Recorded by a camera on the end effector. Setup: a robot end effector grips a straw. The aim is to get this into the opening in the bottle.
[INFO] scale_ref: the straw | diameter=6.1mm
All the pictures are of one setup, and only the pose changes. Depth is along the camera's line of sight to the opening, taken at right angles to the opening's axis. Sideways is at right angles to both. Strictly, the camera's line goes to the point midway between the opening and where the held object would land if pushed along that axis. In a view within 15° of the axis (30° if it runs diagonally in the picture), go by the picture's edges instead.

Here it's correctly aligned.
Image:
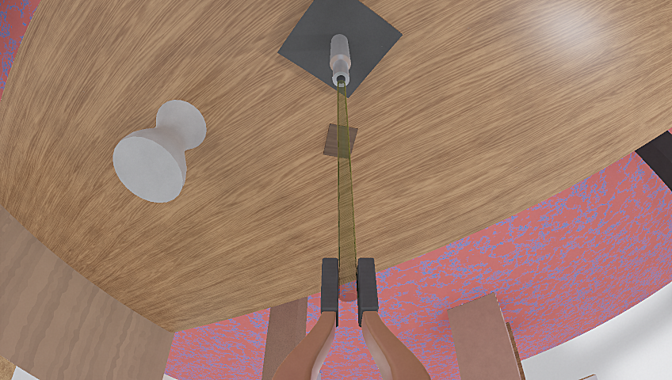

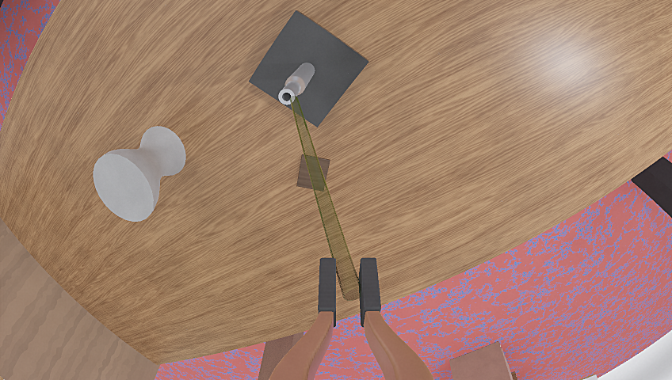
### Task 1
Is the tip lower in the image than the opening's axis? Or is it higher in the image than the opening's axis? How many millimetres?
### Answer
0 mm

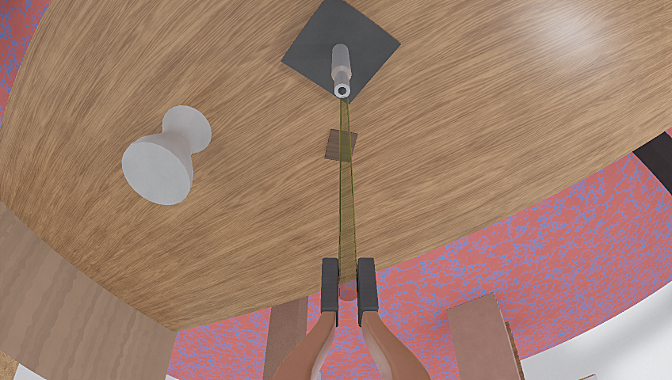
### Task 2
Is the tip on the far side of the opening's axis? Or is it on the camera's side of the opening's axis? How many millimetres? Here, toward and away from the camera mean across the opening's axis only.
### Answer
camera's side, 1 mm

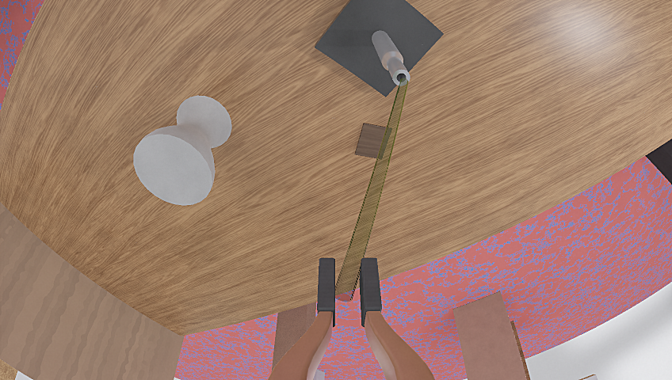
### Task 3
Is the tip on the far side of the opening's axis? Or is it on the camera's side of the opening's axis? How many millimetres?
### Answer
far side, 3 mm

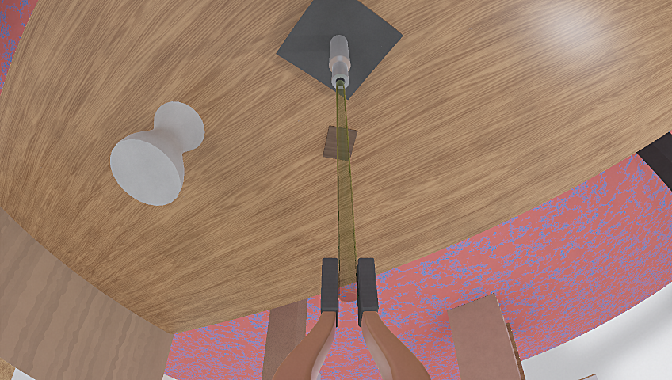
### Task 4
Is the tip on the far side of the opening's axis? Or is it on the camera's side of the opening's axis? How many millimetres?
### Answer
0 mm

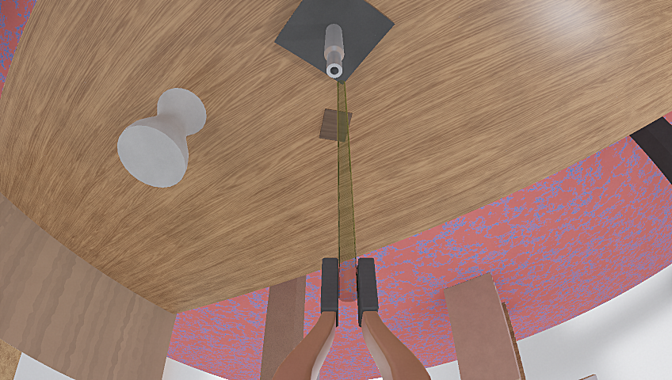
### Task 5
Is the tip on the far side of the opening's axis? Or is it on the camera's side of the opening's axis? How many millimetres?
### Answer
camera's side, 1 mm
